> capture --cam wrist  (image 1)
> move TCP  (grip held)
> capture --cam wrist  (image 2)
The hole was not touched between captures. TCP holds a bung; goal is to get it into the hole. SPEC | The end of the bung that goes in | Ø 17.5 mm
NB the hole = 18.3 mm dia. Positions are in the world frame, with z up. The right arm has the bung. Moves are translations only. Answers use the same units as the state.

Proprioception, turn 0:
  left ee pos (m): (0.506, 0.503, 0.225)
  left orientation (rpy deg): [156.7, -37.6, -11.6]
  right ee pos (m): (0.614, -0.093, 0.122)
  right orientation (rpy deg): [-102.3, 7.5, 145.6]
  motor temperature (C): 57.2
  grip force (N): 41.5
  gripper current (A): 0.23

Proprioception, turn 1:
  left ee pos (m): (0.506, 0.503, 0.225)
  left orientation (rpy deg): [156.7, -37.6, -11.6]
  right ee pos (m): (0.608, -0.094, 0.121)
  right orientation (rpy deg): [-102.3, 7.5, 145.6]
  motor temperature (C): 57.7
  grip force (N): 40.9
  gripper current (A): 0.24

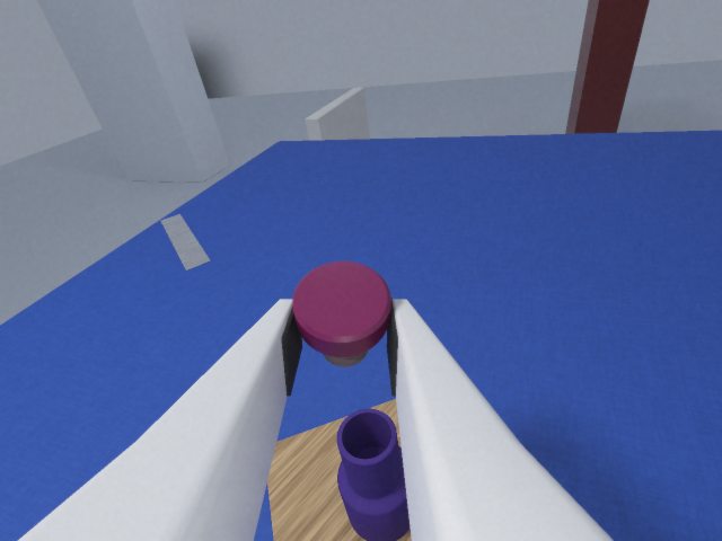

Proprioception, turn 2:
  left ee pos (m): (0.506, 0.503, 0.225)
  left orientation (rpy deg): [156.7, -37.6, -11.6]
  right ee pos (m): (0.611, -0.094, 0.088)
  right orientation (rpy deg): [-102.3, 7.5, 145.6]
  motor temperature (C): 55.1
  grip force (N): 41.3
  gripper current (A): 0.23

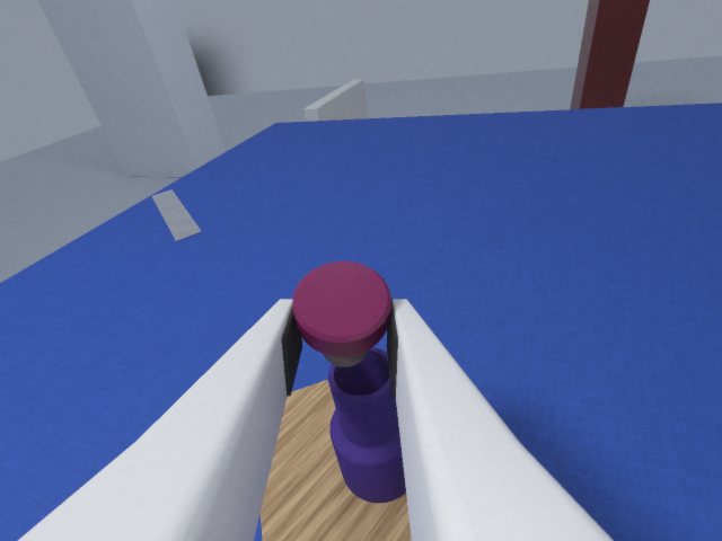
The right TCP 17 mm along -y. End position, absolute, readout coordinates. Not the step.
(0.611, -0.111, 0.088)

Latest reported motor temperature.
55.1 C

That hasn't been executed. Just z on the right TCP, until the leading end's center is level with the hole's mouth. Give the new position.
(0.611, -0.094, 0.074)

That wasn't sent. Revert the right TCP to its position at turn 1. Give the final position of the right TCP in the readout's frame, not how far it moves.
(0.608, -0.094, 0.121)
